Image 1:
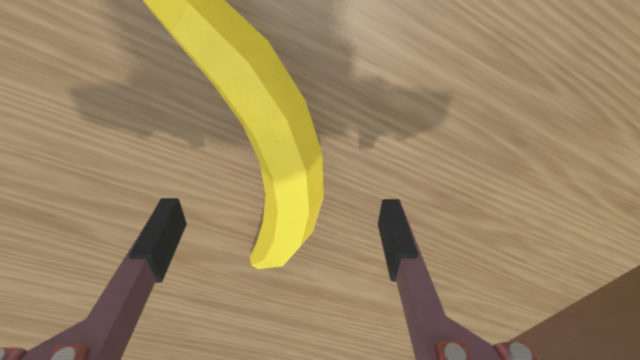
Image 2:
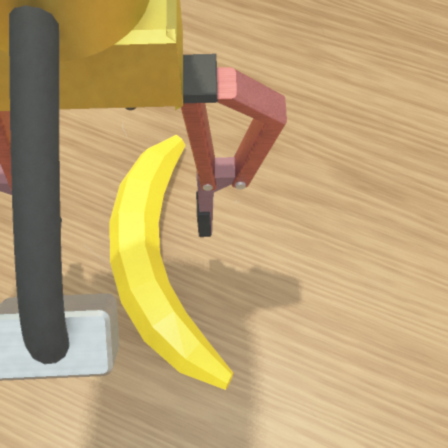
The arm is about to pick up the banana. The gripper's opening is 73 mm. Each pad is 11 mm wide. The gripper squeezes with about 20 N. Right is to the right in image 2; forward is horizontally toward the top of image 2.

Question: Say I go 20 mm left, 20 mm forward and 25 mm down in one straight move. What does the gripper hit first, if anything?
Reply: Nothing
